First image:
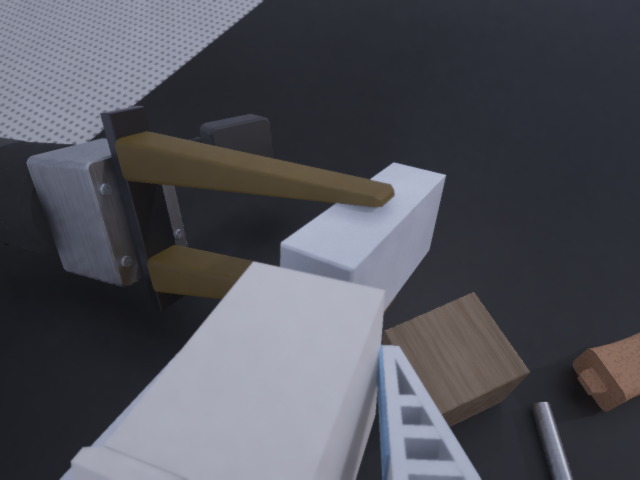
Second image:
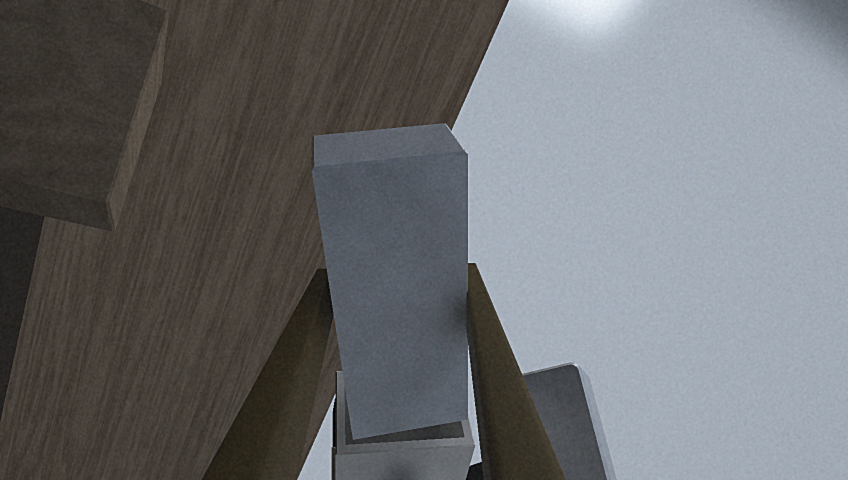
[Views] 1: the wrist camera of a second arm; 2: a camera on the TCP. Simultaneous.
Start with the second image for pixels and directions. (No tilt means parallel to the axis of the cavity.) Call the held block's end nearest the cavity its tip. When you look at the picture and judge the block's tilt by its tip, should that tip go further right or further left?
The tip should go further left.
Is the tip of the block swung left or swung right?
It's swung right.
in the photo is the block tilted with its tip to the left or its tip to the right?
right
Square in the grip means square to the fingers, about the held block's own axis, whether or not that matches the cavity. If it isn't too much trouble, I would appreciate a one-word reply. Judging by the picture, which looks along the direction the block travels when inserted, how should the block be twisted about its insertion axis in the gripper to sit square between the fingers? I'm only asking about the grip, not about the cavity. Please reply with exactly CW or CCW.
CW
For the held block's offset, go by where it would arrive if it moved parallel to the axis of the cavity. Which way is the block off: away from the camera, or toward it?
toward
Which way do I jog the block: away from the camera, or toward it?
away
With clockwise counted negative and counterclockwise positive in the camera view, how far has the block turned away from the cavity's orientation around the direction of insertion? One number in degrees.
+3°
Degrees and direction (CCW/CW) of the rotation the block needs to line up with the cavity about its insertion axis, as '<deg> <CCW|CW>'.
3 CW
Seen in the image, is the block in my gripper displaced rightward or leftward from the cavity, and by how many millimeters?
Rightward, 1.0 mm
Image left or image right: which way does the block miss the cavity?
Image right
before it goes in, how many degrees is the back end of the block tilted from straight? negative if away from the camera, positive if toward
-7°
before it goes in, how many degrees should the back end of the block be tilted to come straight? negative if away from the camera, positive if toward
+7°
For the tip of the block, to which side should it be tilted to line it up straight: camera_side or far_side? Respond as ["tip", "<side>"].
["tip", "far_side"]
